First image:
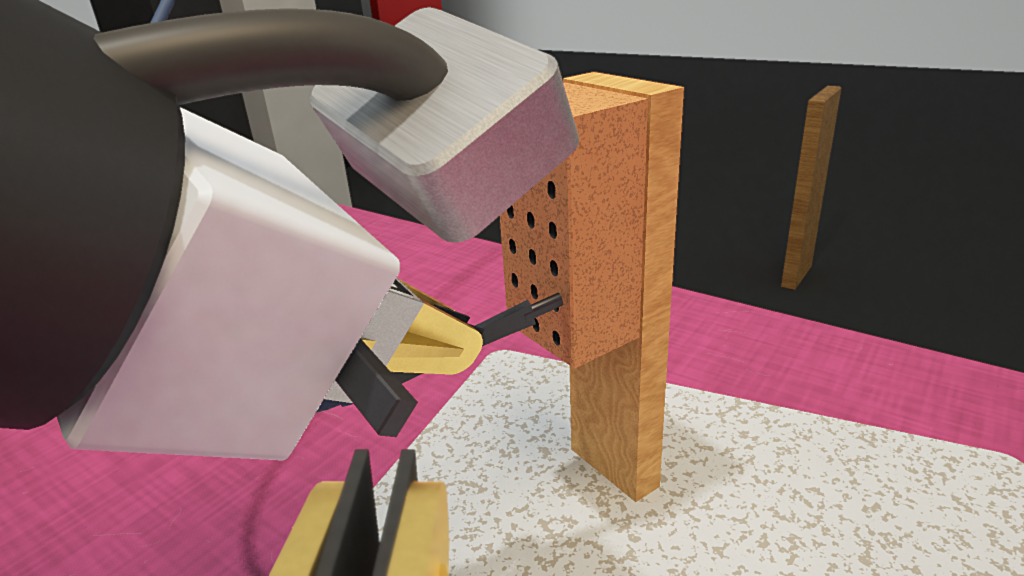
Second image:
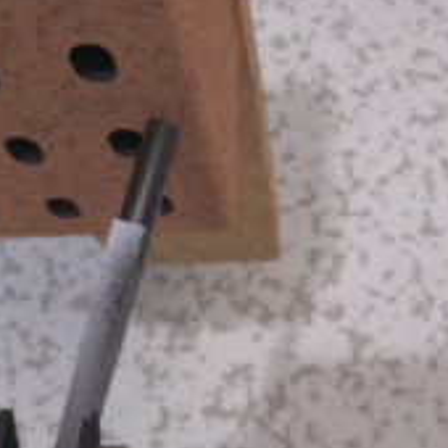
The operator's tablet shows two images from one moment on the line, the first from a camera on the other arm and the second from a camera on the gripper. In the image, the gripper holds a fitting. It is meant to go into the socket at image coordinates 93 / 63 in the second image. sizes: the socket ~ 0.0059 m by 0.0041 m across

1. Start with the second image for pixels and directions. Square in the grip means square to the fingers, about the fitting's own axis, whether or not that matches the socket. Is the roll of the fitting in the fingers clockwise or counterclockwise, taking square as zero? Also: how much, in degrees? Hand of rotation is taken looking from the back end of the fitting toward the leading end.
2° counterclockwise
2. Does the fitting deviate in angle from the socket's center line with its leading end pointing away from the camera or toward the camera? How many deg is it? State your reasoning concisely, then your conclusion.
If it were straight, the fitting would be seen about 56° from end-on
It's seen about 73° from end-on
Its back end leans 73 - 56 = 17° away from the camera, so its leading end points toward the camera
Answer: 17° toward
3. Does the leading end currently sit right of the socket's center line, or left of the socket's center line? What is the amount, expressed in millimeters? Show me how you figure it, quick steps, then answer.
Leading end at [164, 127], socket at [93, 63]
Gap along the axis ≈ 1.4 mm
Pushed straight in, it lands at [165, 115]
Its miss has a component of 77.1 px right
Scale that way ≈ 10.46 px/mm
Offset = 77.1 / 10.46 = 7.4 mm
Answer: 7.4 mm right
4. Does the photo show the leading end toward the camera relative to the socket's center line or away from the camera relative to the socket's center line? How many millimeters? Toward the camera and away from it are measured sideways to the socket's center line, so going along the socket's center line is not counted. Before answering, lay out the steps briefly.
The second image: leading end at [164, 127], socket at [93, 63]
The first image: leading end at [560, 298], socket at [554, 268]
Let g be the gap along the axis, d the offset away from the second image's camera, and s the offset to the right in the second image
s ≈ 7.4 mm
In the second image it looks 5.2 mm out along the axis: 0.79 g + 0.62 d - 0.04 s = 5.2
In the first image it looks 10.3 mm across the axis (down is positive): 0.65 d + 0.76 s = 10.3
Solving: g = 1.3 mm, d = 7.2 mm
Answer: 7.2 mm away
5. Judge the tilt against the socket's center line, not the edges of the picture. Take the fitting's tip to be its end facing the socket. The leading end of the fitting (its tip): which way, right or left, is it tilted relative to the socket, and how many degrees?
Right, 11°
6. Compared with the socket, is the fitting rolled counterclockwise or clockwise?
Clockwise
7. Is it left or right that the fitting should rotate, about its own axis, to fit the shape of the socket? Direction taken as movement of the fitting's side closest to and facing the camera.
Left
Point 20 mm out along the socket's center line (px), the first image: [505, 286]
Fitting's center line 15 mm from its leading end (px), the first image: [520, 317]
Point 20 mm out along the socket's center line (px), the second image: [66, 265]
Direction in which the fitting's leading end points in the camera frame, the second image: [0.26, -0.95, 0.15]
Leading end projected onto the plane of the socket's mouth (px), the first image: [563, 297]
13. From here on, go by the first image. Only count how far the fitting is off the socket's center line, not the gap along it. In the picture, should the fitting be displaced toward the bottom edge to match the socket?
No
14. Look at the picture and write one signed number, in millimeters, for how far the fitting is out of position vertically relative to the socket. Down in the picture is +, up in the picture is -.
+10.3 mm
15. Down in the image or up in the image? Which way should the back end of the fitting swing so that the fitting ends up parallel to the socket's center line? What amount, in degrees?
3° up
